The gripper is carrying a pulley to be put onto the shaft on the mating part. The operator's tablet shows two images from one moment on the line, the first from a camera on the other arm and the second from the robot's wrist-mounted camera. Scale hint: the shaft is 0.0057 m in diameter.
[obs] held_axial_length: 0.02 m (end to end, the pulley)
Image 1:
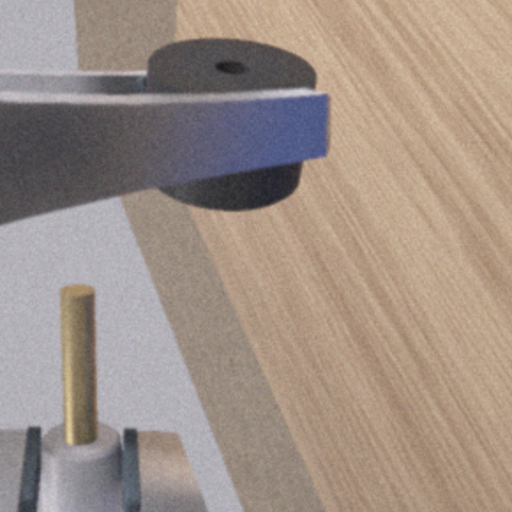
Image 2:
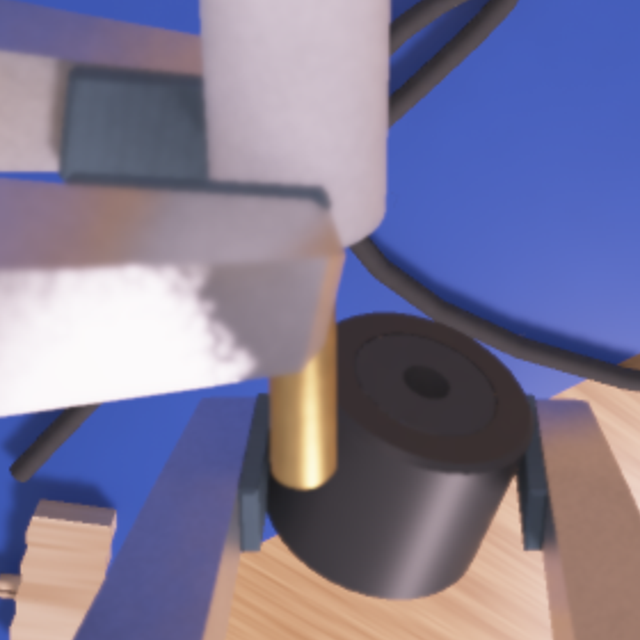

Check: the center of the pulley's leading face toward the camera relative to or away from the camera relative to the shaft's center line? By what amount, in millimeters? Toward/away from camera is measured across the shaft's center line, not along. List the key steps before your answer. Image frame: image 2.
Image 2: leading end at (426,382), shaft at (304,463)
Image 1: leading end at (220,172), shaft at (77,289)
Let g be the gap along the axis, d the offset away from image 2's camera, and s the offset to the right in image 2
s ≈ 12.4 mm
In image 2 it looks -8.3 mm out along the axis: 0.73 g - 0.69 d + 0.05 s = -8.3
In image 1 it looks 26.1 mm across the axis (right is positive): 0.98 d - 0.2 s = 26.1
Solving: g = 15.3 mm, d = 29.2 mm
Answer: away, 29.2 mm

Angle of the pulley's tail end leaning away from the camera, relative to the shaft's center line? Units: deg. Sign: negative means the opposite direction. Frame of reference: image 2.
-2

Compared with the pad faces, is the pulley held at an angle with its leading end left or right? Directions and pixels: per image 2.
right

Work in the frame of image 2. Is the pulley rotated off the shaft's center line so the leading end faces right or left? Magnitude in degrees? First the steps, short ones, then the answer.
Leading end at (426,382)
20 mm back along its center line: (373,505)
If it were straight, that would be at (421,506)
The difference has a component of 48.4 px left
At about 7.9 px/mm, that's 48.4 / 7.9 = 6.1 mm
Its tail end leans asin(6.1 / 20) = 18° that way, so its leading end points right
Answer: right, 18 degrees

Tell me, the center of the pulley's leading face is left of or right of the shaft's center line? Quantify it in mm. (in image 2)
right, 12.4 mm

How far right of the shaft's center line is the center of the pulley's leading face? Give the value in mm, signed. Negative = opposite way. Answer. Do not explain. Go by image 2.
12.4
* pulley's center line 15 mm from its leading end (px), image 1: (228,95)
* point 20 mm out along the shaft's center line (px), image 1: (74,167)
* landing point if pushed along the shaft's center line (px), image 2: (430,276)
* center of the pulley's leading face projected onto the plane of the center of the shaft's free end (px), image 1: (218,253)

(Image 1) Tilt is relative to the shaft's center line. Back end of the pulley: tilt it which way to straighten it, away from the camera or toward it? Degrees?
Away from the camera, 18°

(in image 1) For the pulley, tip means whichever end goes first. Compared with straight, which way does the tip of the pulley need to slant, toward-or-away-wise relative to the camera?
Toward the camera

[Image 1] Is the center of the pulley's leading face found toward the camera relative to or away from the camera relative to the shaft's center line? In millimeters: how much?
away, 20.3 mm
